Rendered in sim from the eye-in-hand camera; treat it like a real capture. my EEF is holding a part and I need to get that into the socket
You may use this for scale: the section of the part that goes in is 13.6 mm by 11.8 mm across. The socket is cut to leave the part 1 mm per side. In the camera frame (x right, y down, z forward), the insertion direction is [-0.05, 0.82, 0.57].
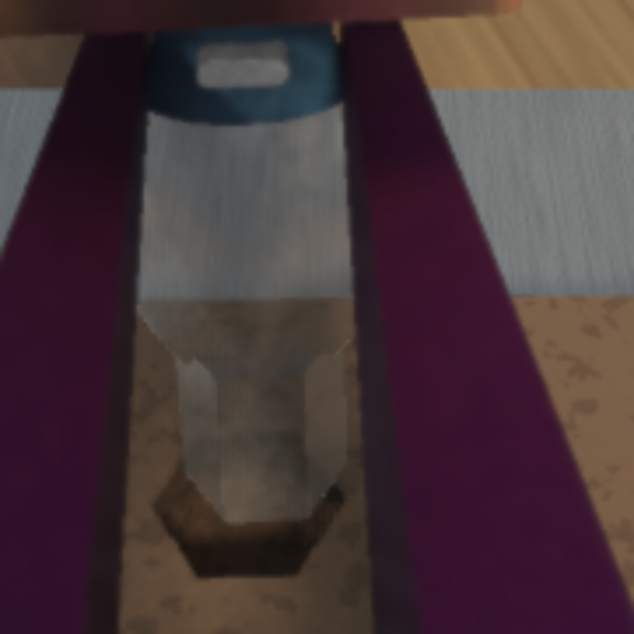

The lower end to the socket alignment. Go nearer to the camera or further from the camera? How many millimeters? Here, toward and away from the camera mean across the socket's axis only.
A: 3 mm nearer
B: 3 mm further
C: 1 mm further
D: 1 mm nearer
D
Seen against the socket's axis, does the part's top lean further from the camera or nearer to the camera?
Further
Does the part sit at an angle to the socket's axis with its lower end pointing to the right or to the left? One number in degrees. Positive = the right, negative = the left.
4
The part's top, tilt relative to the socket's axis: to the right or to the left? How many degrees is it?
4° left
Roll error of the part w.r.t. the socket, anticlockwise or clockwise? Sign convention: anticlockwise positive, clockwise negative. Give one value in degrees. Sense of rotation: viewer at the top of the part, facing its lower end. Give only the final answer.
0
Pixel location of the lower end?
x=266, y=473
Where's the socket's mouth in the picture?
x=247, y=499
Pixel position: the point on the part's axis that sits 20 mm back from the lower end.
x=255, y=269
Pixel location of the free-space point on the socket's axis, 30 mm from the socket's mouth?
x=252, y=243
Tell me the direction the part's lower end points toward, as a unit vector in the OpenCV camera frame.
[0.02, 0.93, 0.37]
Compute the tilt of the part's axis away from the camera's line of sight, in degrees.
49
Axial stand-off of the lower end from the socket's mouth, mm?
2 mm
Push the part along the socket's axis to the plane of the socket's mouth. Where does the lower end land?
x=265, y=490
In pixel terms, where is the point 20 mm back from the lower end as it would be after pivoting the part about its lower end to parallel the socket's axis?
x=271, y=307
